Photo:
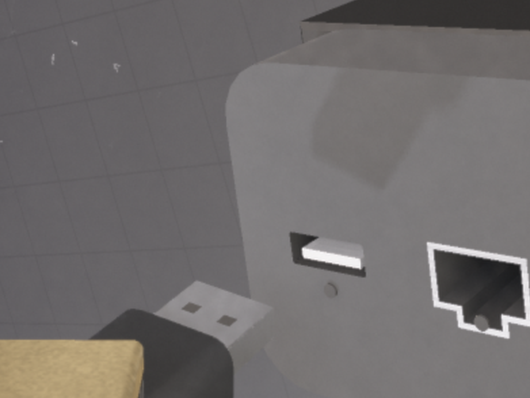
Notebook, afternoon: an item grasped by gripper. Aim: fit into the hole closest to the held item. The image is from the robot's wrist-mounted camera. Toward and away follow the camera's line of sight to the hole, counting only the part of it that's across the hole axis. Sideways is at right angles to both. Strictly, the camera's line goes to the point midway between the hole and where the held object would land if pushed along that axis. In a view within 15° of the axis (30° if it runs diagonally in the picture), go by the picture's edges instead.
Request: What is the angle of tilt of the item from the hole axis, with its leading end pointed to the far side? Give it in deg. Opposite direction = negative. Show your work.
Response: If it were straight, the item would be seen about 50° from end-on
It's seen about 46° from end-on
Its back end leans 50 - 46 = 4° to the near side, so its leading end points to the far side
Final answer: 4
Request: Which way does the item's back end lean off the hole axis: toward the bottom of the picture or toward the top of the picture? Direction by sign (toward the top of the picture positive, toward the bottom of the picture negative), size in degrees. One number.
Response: -5
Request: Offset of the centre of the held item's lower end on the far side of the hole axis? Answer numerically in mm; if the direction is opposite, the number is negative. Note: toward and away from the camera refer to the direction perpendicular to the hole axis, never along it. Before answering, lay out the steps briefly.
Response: Leading end at [234, 307], hole at [326, 254]
Gap along the axis ≈ 14.0 mm
Pushed straight in, it lands at [301, 264]
Its miss has a component of 26.9 px to the far side
Scale that way ≈ 5.25 px/mm
Offset = 26.9 / 5.25 = 5.1 mm
Final answer: 5.1
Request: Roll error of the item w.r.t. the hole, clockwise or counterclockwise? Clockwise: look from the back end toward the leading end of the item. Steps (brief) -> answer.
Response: Across its leading end, its midline runs from [196, 294] to [275, 322]
Matched to the hole, that would run from [197, 301] to [274, 314]
So it's rolled about 11° clockwise
Final answer: clockwise
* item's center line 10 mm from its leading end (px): [188, 347]
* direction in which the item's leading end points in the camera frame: [0.51, -0.26, 0.82]
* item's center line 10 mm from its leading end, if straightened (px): [181, 343]
